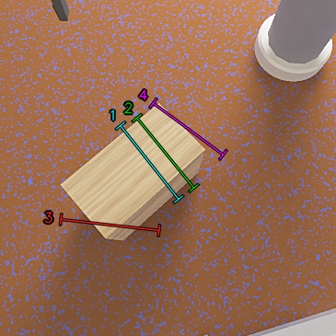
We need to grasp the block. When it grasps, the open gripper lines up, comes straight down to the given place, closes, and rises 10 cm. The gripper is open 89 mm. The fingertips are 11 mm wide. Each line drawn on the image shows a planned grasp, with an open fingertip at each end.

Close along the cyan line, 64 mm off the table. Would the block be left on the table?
No.
